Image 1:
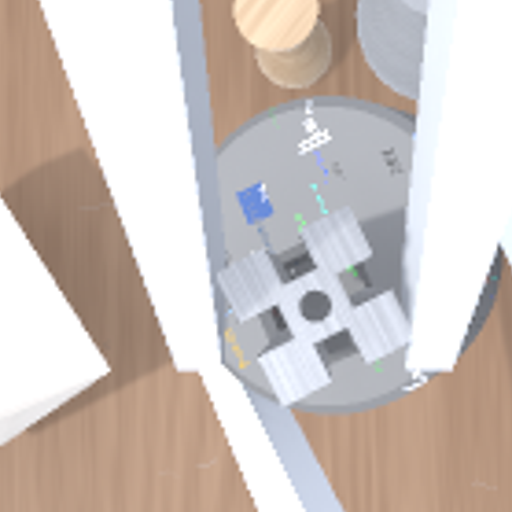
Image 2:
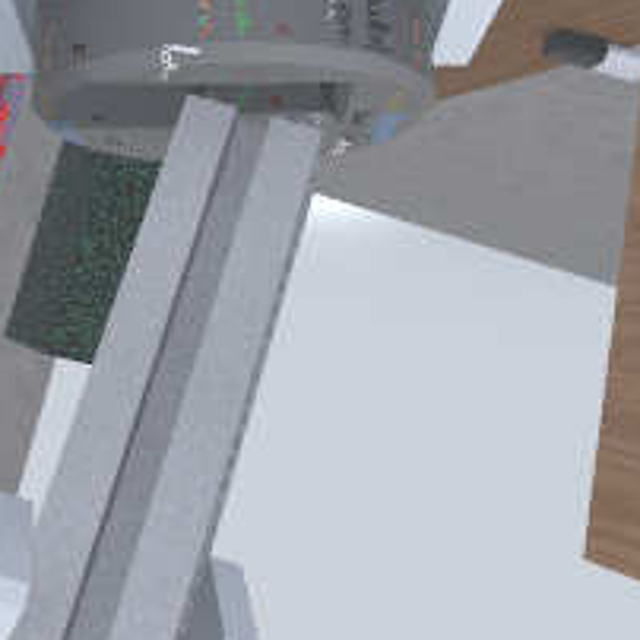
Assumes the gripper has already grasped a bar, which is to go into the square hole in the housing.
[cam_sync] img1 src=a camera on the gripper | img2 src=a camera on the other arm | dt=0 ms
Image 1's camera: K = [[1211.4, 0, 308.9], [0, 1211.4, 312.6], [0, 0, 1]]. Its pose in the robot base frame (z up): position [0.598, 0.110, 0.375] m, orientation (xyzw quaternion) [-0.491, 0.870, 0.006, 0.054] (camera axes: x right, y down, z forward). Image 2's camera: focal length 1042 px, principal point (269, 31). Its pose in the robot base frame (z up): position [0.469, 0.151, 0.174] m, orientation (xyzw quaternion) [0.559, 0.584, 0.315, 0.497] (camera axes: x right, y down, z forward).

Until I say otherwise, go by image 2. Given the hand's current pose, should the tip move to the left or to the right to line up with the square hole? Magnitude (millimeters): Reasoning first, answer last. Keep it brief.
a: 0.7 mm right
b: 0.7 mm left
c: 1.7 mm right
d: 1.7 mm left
Tip at (256, 134), square hole at (267, 107)
Gap along the axis ≈ 4.1 mm
Pushed straight in, it lands at (256, 109)
Its miss has a component of 11.5 px to the left
Scale that way ≈ 6.59 px/mm
Offset = 11.5 / 6.59 = 1.7 mm
=> c
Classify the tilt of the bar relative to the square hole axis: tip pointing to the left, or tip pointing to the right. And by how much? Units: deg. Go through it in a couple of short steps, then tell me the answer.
Tip at (256, 134)
50 mm back along its center line: (147, 481)
If it were straight, that would be at (265, 497)
The difference has a component of 116.9 px to the left
At about 7.53 px/mm, that's 116.9 / 7.53 = 15.5 mm
Its back end leans asin(15.5 / 50) = 18° that way, so its tip points to the right
=> 18° right
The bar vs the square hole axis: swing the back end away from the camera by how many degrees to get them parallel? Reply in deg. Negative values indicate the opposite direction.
4
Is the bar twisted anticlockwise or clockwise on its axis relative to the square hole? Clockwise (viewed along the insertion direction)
anticlockwise
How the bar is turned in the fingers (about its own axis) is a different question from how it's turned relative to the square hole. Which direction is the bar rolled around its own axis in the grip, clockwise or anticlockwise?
anticlockwise
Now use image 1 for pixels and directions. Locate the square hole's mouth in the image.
(315, 303)
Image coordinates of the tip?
(315, 298)
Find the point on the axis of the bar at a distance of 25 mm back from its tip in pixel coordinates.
(315, 300)
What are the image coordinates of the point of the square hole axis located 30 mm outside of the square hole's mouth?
(262, 318)
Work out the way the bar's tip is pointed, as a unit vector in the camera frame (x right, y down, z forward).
[0.00, -0.03, 1.00]
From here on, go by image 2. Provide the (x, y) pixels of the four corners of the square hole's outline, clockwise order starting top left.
(197, 88), (340, 86), (329, 123), (202, 126)
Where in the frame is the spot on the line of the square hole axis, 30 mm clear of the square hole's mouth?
(273, 311)
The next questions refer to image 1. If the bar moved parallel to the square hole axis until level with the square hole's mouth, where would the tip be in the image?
(321, 296)
